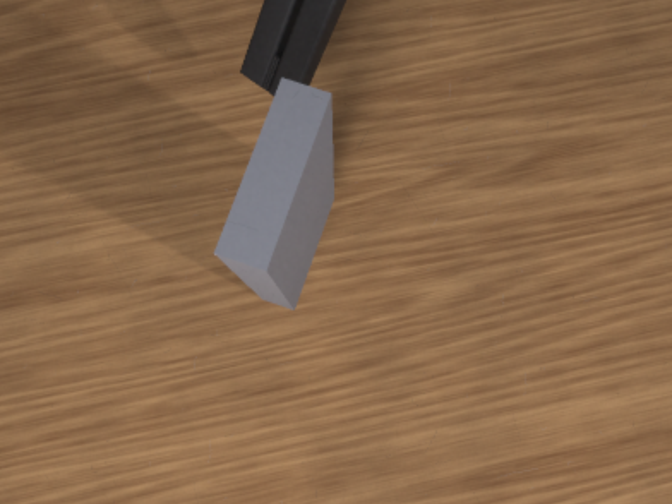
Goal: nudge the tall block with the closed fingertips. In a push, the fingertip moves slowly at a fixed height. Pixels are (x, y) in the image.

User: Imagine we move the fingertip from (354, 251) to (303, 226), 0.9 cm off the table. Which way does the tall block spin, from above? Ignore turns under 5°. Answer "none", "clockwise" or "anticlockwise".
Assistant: anticlockwise
